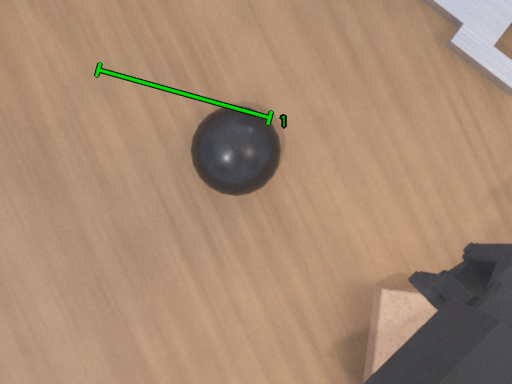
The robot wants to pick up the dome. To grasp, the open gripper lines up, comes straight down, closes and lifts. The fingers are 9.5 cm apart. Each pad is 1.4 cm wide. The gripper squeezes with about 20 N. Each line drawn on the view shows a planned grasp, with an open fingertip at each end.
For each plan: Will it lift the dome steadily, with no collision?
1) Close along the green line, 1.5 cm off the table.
No.
